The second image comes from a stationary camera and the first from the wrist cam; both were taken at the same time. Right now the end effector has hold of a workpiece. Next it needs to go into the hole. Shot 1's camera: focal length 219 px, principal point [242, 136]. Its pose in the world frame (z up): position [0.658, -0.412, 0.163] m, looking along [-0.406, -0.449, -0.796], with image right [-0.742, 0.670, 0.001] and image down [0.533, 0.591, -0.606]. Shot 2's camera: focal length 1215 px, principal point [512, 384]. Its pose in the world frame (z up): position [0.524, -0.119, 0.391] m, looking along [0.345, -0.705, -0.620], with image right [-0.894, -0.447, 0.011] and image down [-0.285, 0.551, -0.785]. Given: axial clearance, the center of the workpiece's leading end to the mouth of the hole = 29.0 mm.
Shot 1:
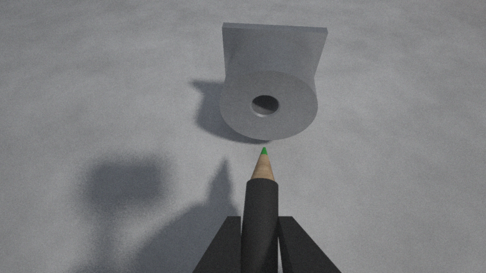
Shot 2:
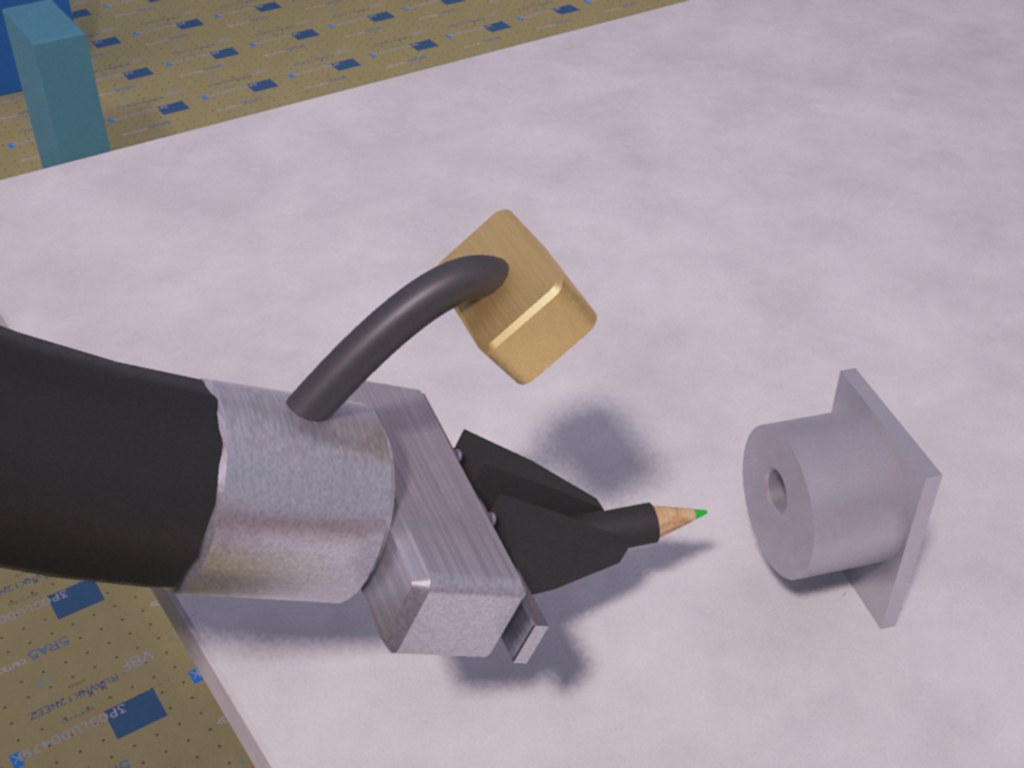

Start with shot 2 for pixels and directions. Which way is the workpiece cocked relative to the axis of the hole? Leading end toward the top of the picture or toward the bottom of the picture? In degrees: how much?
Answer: 0.0°

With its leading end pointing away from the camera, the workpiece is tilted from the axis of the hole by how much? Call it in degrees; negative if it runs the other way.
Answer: 0.0

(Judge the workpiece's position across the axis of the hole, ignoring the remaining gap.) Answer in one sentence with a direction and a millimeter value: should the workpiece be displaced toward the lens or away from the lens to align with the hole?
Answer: It should be displaced 1.2 mm toward the lens.

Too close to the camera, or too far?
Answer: Too far.
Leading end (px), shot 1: [264, 147]
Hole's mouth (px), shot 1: [264, 106]
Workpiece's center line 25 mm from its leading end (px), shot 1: [262, 190]
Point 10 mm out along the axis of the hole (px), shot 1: [264, 118]
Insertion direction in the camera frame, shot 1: [0.10, -0.79, 0.60]
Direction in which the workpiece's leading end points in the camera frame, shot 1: [0.10, -0.79, 0.60]
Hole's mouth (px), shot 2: [775, 491]
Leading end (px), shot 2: [706, 511]
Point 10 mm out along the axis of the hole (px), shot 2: [751, 495]
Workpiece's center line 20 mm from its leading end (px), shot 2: [657, 521]
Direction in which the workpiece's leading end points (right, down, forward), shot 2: [0.96, -0.16, 0.22]
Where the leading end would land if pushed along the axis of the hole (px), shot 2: [775, 498]
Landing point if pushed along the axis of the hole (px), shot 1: [266, 110]

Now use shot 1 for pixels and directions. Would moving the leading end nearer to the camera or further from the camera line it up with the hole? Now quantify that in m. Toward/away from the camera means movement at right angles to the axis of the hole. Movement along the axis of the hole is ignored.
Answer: 0.0028 m nearer

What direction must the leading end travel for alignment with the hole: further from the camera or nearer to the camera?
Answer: Nearer

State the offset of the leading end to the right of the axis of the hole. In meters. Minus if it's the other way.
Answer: 0.0011
